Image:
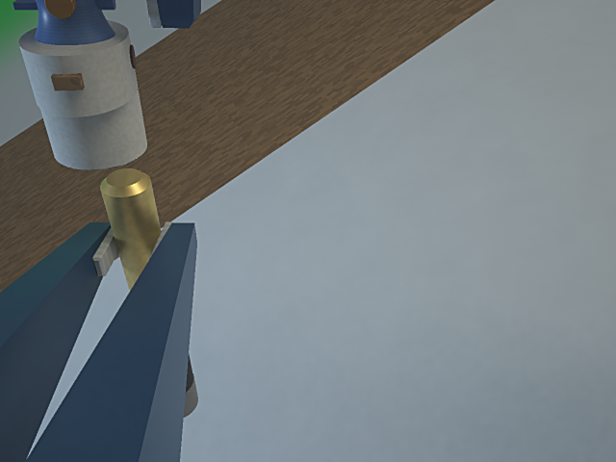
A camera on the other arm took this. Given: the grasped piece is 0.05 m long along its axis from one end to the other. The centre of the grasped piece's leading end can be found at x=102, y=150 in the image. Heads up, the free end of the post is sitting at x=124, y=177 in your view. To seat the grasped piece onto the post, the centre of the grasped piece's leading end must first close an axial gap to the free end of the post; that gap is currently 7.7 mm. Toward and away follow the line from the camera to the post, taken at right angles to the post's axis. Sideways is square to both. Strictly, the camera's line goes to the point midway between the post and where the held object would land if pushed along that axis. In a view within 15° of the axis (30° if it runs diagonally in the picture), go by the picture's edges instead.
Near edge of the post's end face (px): x=126, y=186
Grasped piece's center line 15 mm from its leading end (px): x=84, y=70
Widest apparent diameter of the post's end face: 36 px
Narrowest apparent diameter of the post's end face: 18 px
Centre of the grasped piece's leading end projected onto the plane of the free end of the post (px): x=111, y=184
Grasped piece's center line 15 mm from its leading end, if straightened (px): x=81, y=71

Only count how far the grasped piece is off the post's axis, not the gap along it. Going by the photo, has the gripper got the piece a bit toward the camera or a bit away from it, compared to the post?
A bit toward the camera, 2 mm.

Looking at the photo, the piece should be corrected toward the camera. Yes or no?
No

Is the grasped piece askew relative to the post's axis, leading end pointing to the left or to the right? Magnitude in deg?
1.7° left

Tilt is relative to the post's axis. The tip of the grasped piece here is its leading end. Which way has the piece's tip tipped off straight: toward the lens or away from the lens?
Toward the lens, by 2.8°.

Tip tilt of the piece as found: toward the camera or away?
As found, the tip is tilted 2.8° toward the camera.
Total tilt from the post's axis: 3.3°
